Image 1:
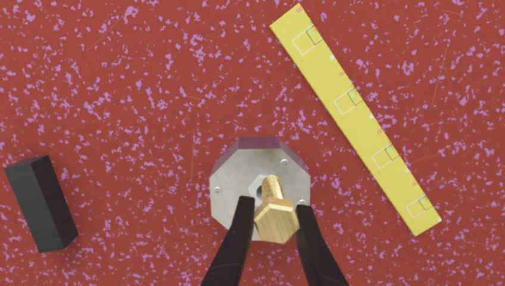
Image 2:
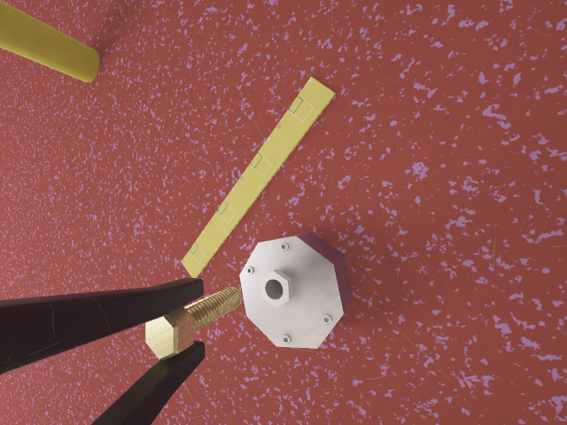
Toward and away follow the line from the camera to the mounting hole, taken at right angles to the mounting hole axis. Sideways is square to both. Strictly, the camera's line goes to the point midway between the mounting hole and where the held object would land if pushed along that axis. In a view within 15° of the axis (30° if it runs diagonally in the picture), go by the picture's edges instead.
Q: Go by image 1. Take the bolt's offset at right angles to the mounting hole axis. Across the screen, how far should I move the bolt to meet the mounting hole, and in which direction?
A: 4.0 mm to the left
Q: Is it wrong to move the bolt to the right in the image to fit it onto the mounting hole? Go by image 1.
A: Yes
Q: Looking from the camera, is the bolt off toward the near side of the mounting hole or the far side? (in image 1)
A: Near side
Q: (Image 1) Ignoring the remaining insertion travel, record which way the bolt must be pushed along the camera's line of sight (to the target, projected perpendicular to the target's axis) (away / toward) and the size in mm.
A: Away, 14.5 mm
